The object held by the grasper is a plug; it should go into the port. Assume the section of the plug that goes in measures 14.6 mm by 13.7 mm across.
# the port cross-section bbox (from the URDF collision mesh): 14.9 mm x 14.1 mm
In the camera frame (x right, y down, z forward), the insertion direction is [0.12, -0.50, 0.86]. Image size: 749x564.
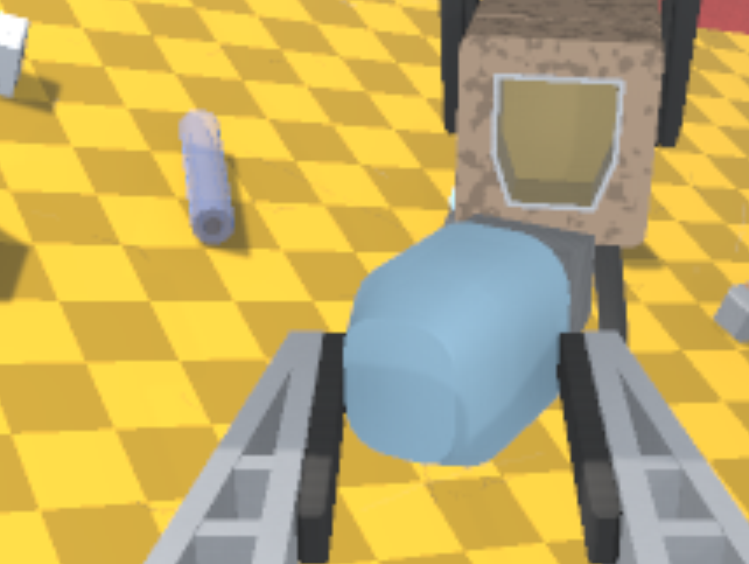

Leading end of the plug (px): (533, 288)
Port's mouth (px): (555, 144)
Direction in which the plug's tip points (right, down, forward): [0.48, -0.43, 0.76]
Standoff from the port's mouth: 26.8 mm
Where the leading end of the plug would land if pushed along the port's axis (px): (546, 205)
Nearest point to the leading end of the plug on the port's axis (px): (542, 220)
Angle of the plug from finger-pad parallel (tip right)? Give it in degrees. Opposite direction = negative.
29
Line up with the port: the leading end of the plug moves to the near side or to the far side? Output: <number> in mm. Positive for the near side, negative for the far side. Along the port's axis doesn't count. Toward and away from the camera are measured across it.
7.7
